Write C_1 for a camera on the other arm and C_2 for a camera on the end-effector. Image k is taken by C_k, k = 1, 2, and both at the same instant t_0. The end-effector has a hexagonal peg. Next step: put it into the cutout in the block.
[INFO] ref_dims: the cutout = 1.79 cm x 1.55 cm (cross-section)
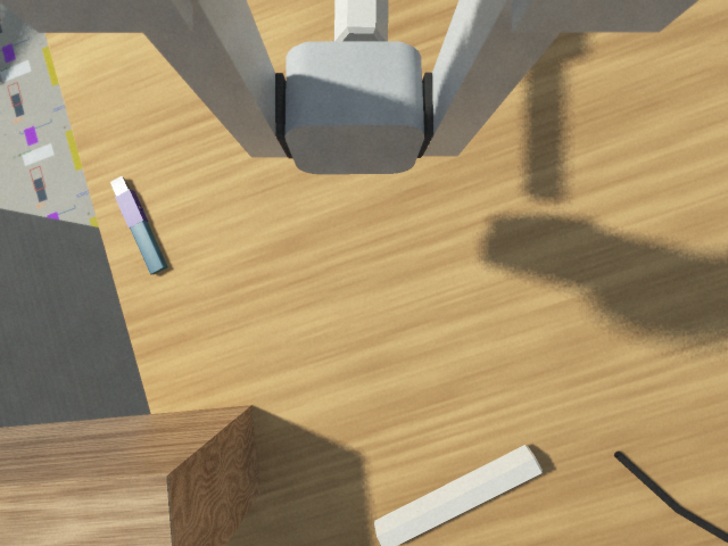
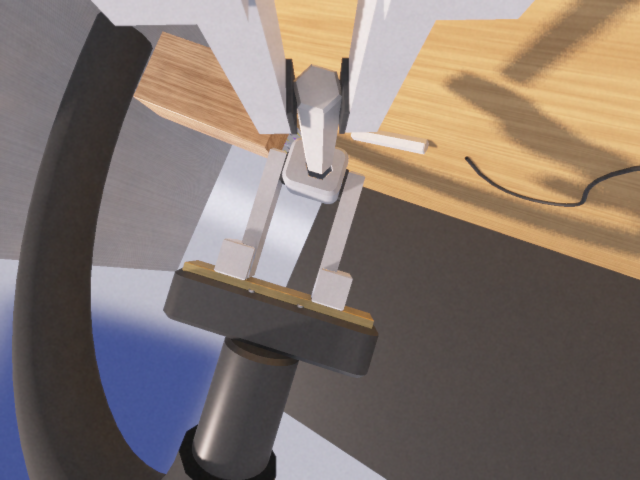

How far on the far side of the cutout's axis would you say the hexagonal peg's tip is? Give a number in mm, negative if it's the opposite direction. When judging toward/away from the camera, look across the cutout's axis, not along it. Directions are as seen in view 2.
0.1
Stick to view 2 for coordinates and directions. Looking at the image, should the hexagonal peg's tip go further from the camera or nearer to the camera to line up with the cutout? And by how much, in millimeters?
0.1 mm nearer
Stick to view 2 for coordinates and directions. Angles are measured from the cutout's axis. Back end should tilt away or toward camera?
away
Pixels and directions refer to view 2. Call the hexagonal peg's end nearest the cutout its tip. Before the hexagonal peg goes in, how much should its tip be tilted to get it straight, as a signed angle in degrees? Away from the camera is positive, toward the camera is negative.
-6°
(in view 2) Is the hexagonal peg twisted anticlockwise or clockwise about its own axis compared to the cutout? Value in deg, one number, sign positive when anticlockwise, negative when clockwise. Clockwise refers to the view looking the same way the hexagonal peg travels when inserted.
0
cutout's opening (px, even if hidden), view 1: (361, 74)
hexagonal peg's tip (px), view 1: (360, 46)
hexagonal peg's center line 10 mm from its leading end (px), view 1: (361, 16)
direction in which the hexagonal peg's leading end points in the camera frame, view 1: [-0.02, 1.00, -0.04]
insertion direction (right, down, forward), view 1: [0.01, 0.99, -0.14]
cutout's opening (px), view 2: (318, 166)
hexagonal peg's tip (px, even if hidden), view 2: (318, 161)
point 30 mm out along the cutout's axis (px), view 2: (318, 148)
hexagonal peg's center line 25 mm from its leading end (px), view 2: (318, 149)
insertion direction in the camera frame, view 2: [0.00, 0.13, 0.99]
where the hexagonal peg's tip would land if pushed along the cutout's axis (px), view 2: (318, 166)
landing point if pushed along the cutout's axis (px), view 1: (361, 74)
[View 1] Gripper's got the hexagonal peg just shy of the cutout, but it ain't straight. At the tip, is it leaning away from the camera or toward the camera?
Away
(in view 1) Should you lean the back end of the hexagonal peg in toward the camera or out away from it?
away
